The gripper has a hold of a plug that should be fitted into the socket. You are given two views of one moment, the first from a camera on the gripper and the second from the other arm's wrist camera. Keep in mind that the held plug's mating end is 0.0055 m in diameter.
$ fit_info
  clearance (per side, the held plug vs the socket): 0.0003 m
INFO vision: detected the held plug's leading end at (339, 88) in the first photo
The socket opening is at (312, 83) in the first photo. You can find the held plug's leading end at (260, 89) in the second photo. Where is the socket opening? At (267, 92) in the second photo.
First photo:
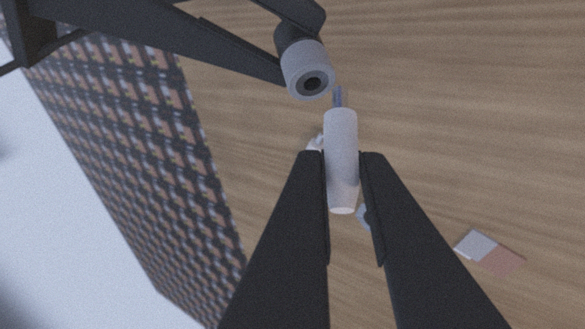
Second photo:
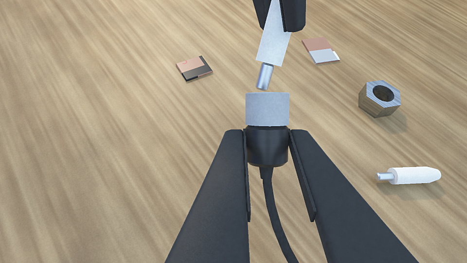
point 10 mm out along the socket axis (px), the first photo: (320, 105)
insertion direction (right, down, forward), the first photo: [-0.22, -0.83, 0.52]
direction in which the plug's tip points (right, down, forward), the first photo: [0.04, -0.92, 0.40]
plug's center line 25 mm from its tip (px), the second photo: (278, 27)
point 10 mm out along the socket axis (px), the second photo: (267, 66)
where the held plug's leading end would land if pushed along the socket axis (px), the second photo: (260, 93)
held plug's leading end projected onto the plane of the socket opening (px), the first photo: (338, 85)

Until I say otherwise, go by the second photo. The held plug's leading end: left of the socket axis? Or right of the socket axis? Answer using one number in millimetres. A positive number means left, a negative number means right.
3

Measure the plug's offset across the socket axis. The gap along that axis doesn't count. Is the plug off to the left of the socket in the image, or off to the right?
It's off to the left.

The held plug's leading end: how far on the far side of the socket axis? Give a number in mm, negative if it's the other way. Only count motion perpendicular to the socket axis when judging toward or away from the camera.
9

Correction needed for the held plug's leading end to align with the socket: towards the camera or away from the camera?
towards

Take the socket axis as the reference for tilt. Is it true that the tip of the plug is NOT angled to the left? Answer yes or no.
no

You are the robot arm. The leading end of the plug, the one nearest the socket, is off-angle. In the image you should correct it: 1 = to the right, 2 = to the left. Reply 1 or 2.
1

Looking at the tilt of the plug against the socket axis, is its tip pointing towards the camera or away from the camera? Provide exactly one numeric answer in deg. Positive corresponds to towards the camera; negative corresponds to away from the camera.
-8

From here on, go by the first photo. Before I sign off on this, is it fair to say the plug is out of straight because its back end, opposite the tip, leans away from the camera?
Yes
